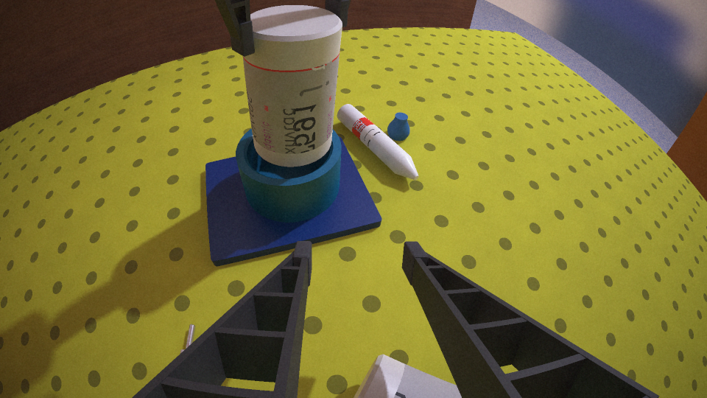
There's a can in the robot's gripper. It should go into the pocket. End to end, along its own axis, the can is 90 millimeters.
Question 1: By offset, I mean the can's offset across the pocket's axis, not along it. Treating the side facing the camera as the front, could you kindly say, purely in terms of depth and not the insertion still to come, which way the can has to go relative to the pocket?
Toward the front
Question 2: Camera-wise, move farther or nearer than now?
Nearer
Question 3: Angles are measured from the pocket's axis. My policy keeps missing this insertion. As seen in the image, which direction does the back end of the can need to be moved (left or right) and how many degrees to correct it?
Left, 2 degrees
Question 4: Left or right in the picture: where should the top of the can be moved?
Left
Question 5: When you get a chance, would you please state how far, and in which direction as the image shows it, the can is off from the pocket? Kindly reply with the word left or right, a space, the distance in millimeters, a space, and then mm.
right 3.7 mm
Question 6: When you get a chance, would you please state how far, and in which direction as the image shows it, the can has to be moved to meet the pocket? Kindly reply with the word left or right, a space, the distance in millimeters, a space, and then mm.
left 3.7 mm
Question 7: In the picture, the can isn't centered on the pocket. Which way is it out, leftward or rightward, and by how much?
Rightward, 3.7 mm
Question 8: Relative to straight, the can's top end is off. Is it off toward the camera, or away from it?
toward
